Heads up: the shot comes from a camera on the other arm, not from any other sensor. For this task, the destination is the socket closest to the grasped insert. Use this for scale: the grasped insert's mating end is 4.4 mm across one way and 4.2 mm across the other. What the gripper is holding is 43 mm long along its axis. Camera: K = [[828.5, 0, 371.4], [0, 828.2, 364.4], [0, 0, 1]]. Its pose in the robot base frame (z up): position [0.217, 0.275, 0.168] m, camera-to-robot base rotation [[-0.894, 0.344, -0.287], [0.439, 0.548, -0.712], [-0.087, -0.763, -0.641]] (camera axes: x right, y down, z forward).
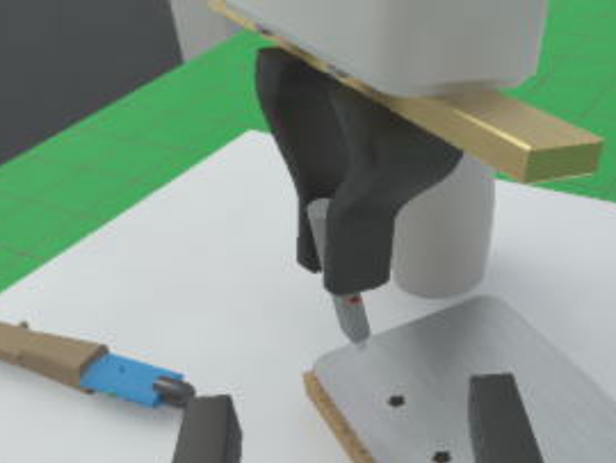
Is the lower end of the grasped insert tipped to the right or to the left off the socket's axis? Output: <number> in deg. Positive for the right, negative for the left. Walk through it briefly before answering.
Lower end at [359, 346]
30 mm back along its center line: [335, 254]
If it were straight, that would be at [347, 248]
The difference has a component of 13.0 px to the left
At about 4.23 px/mm, that's 13.0 / 4.23 = 3.1 mm
Its rear end leans asin(3.1 / 30) = 6° that way, so its lower end points to the right
=> 6

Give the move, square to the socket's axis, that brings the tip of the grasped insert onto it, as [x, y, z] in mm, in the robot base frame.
[-7.3, 3.8, 0.0]

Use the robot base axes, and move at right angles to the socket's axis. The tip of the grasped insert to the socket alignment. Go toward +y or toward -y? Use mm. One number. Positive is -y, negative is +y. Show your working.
Move to the right ≈ 8.2 mm, along [-0.92, 0.38, 0.00]
Move away from the viewer ≈ -0.7 mm, along [-0.38, -0.92, 0.00]
y: 8.2 × 0.38 + -0.7 × -0.92 = 3.8 mm
=> -3.8

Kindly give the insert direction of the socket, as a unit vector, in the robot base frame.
[0.00, 0.00, -1.00]

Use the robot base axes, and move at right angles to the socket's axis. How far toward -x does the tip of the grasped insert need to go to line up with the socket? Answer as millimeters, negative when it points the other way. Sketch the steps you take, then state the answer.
Move to the right ≈ 8.2 mm, along [-0.92, 0.38, 0.00]
Move away from the viewer ≈ -0.7 mm, along [-0.38, -0.92, 0.00]
x: 8.2 × -0.92 + -0.7 × -0.38 = -7.3 mm
=> 7.3

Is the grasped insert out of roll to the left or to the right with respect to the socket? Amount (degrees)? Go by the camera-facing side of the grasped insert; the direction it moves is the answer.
Unclear from this view: somewhere between 17° left and 32° right. I'd look again from closer, or from another side.

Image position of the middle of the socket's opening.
[396, 401]

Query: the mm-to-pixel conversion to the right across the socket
3.6

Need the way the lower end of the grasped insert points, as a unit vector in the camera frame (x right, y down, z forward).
[0.19, 0.71, 0.68]

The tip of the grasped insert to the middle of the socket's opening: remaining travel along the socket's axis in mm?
19.9 mm

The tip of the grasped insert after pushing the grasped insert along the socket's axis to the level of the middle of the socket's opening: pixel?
[366, 402]
